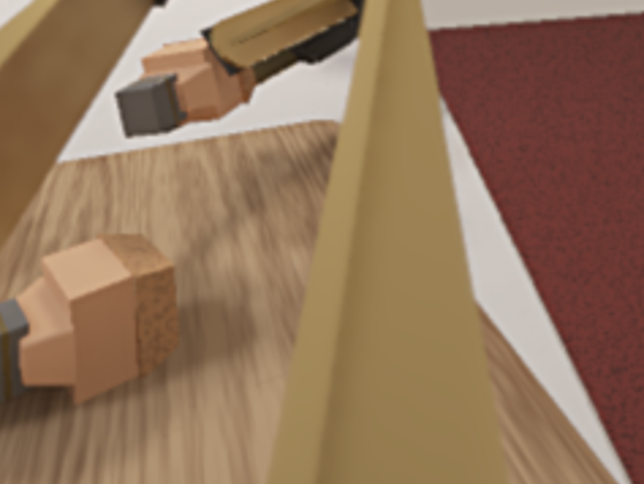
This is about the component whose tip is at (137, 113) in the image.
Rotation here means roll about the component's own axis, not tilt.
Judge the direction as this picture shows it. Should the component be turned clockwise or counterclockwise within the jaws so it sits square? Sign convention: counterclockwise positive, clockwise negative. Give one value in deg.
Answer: 28

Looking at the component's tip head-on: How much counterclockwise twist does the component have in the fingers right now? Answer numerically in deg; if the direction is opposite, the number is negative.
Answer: -28
